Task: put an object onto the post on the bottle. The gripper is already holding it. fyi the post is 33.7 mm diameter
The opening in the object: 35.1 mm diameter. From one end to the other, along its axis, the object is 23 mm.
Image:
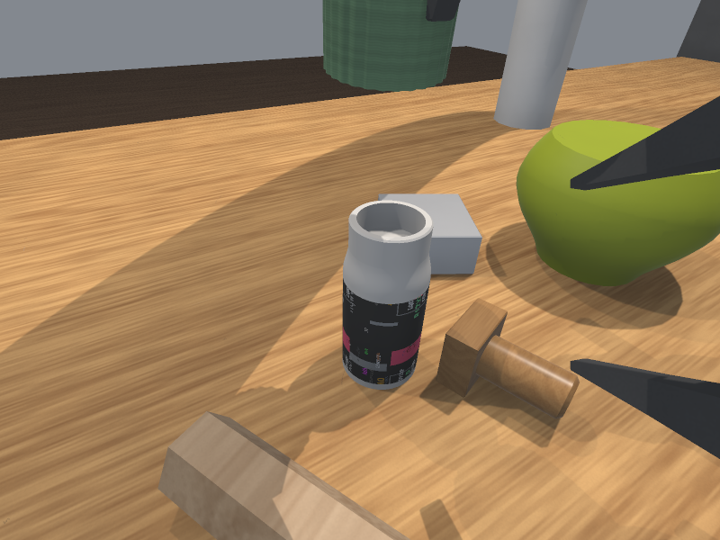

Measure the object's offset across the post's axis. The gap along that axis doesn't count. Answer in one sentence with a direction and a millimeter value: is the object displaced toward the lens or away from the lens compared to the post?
It is displaced 2 mm away from the lens.
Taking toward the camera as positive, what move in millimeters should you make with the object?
2 mm
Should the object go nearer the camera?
Yes
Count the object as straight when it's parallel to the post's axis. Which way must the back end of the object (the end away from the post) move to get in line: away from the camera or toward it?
Away from the camera
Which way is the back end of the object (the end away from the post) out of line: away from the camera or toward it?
Toward it
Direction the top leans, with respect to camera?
Toward the camera.
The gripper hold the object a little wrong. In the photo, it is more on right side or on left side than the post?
Left side
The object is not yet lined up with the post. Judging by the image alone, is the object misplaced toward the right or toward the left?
Toward the left
